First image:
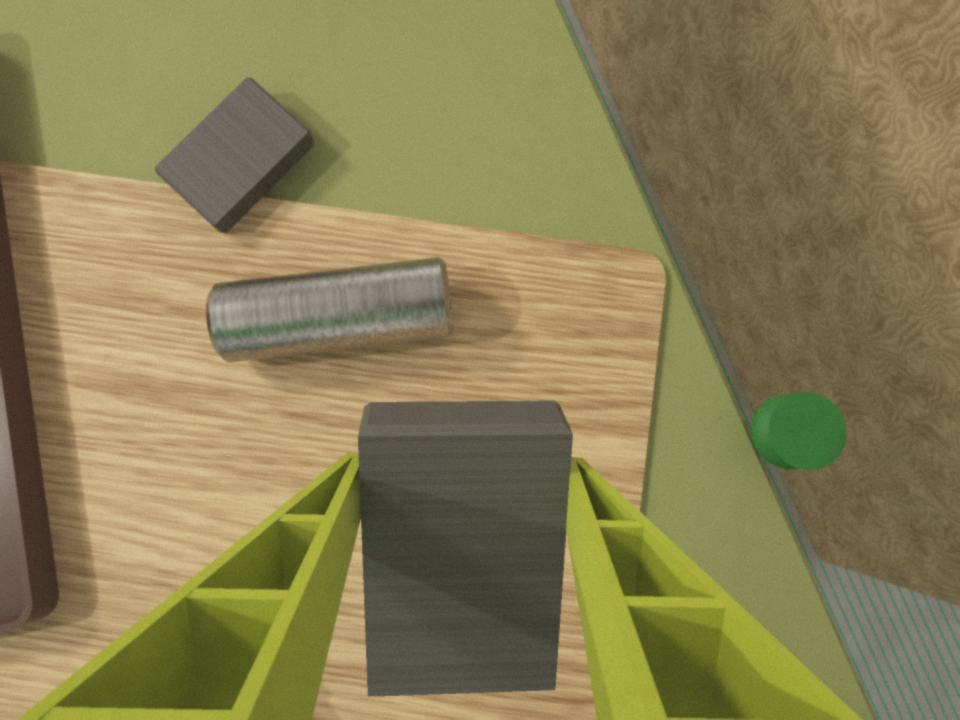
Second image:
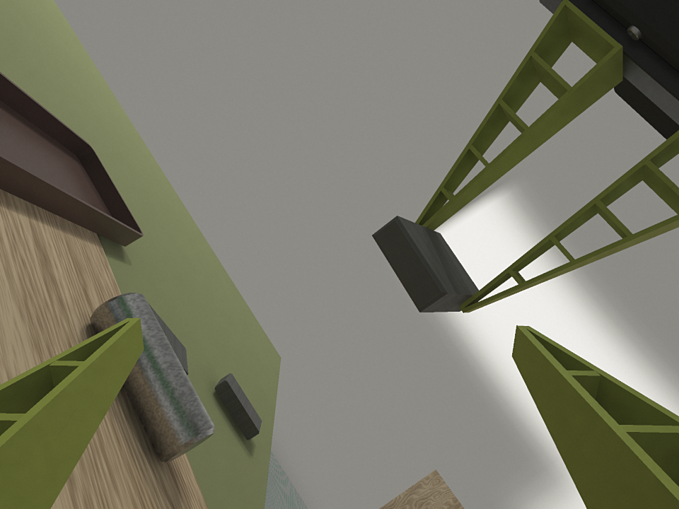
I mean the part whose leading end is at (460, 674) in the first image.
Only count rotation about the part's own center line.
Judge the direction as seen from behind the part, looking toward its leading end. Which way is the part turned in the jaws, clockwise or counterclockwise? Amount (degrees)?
4° counterclockwise
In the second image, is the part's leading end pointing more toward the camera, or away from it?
toward
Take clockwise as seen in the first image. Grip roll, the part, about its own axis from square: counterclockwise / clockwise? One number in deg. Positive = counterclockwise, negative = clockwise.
4
